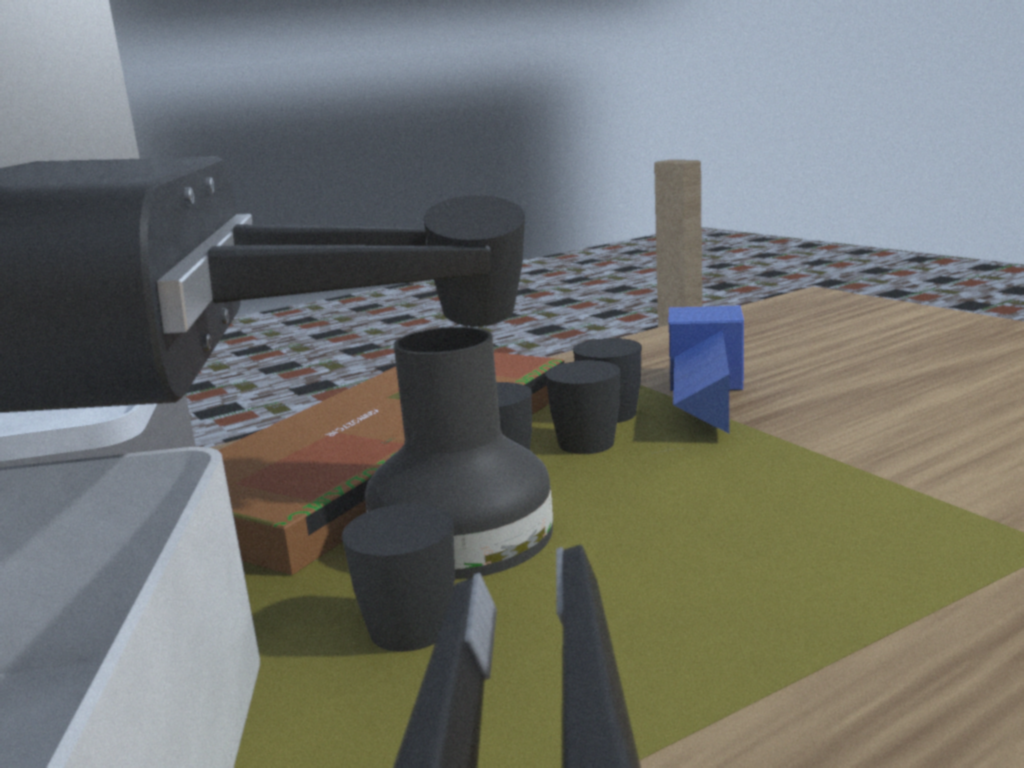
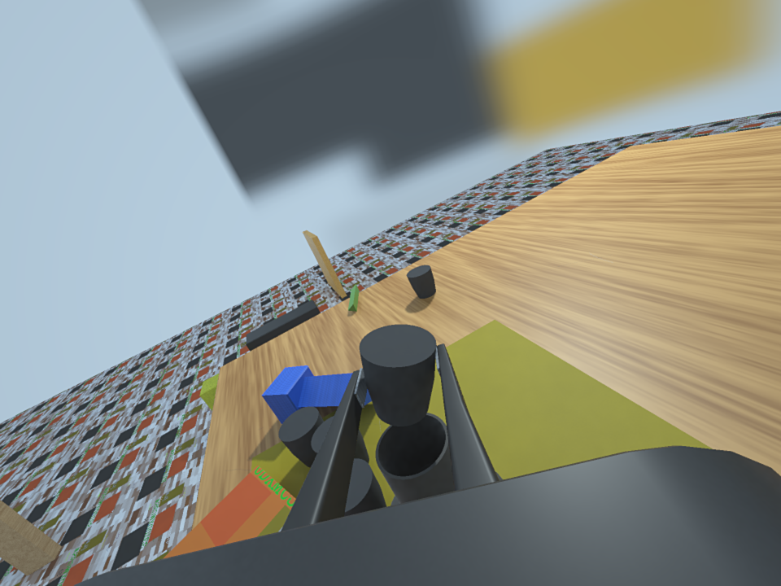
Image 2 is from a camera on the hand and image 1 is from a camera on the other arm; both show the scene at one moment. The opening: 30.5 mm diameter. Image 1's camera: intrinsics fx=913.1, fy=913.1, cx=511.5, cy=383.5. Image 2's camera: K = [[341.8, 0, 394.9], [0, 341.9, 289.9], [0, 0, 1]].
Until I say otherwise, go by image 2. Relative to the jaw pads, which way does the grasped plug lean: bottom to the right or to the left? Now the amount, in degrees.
Left, 18.1°
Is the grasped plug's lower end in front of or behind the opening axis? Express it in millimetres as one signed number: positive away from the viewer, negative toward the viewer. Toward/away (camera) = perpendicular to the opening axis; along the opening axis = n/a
12.2
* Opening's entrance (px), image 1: [443, 339]
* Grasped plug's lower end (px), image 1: [478, 307]
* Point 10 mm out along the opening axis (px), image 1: [440, 310]
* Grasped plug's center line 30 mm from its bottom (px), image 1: [474, 225]
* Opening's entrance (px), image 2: [411, 442]
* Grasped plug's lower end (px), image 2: [401, 405]
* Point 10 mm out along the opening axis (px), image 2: [402, 426]
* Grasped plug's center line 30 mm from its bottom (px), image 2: [398, 349]
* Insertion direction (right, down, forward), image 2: [0.36, 0.85, 0.38]
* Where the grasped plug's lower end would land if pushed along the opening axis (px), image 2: [409, 420]
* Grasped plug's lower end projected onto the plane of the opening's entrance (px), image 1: [480, 334]
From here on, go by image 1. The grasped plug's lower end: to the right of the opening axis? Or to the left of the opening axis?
Right
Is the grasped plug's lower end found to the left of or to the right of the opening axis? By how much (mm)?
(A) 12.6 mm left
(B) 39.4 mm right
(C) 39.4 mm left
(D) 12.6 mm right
D
